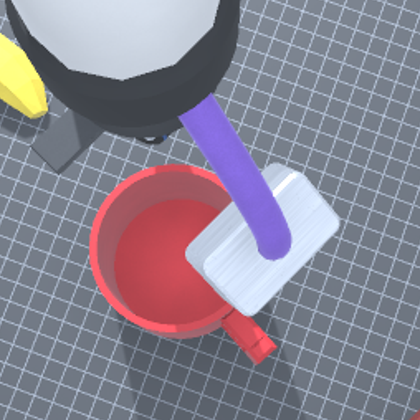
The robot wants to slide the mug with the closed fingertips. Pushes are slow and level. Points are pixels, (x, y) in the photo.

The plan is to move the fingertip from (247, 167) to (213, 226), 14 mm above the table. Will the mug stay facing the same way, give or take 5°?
Yes.
